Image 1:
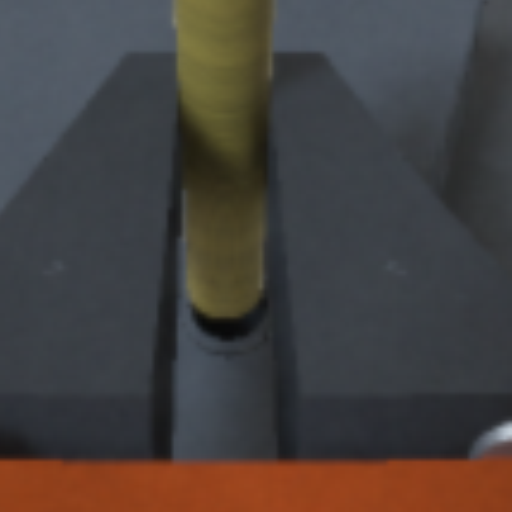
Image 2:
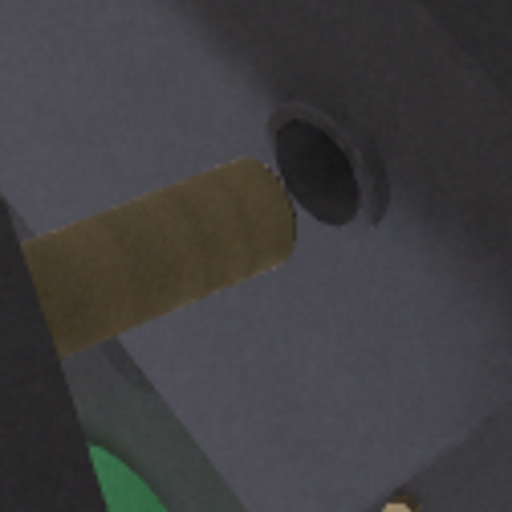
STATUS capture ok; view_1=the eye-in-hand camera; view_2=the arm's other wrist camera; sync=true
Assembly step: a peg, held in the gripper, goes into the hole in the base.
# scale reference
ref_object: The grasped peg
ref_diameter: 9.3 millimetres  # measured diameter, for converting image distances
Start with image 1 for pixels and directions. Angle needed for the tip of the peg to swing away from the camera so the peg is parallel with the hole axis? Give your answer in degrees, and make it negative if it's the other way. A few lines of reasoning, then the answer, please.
If it were straight, the peg would be seen about 21° from end-on
It's seen about 29° from end-on
Its rear end leans 29 - 21 = 8° away from the camera, so its tip points towards the camera
Answer: 8
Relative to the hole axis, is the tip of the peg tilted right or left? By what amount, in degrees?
Left, 6°
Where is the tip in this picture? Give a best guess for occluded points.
(224, 289)
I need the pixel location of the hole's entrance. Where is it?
(228, 304)
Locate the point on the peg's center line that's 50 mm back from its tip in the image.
(224, 32)
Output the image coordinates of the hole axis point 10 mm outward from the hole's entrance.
(222, 276)
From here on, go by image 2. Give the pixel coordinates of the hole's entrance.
(316, 173)
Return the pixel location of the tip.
(268, 207)
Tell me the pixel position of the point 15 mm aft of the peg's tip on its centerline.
(117, 269)
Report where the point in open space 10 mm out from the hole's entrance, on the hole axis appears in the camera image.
(233, 229)
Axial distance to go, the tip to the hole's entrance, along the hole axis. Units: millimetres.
6.0 mm
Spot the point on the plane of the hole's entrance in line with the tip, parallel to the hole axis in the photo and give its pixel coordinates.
(317, 174)
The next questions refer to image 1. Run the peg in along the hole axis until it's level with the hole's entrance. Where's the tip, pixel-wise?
(228, 305)
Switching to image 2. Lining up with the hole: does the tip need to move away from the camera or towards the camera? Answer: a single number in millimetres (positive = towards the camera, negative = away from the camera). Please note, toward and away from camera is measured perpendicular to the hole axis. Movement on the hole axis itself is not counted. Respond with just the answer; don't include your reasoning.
-0.1
